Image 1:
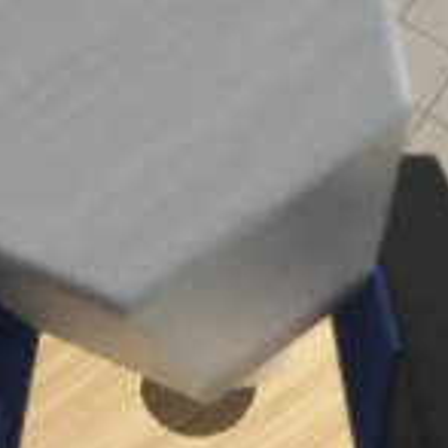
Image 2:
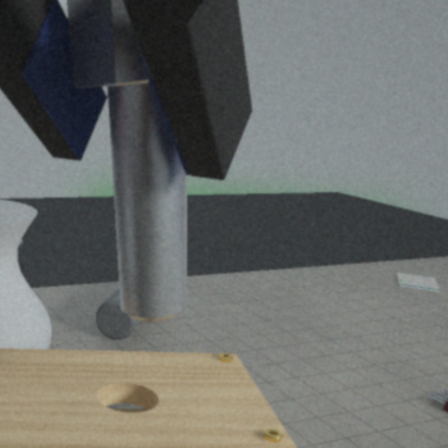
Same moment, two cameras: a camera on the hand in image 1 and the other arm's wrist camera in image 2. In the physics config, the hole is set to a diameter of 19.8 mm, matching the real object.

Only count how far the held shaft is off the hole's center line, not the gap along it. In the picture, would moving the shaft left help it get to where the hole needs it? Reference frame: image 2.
Yes

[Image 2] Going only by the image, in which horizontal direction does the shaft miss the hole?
Rightward

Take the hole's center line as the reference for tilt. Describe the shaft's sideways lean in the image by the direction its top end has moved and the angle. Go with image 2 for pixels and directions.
Left, 7.8°

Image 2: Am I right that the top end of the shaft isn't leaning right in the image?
Yes

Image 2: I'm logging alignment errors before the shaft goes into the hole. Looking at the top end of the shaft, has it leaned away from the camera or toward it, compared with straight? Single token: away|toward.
toward
